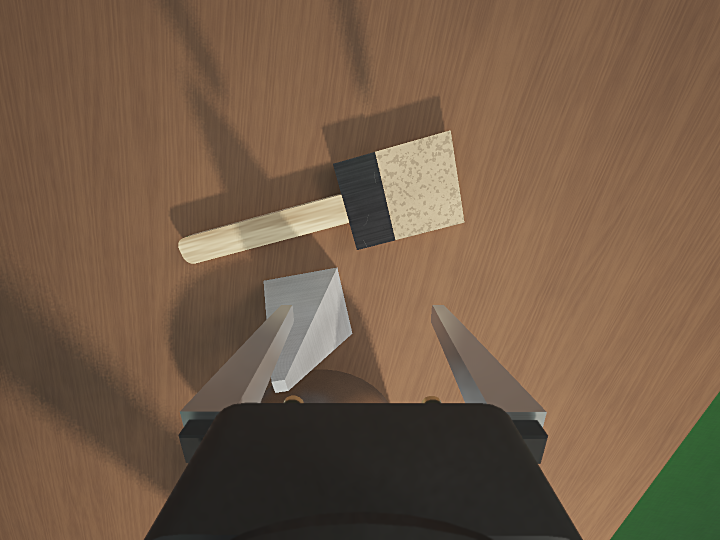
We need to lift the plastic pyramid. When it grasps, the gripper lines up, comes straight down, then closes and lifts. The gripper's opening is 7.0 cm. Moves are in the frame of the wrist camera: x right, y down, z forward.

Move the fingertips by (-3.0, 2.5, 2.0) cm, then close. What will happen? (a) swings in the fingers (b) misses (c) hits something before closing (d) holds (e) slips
d
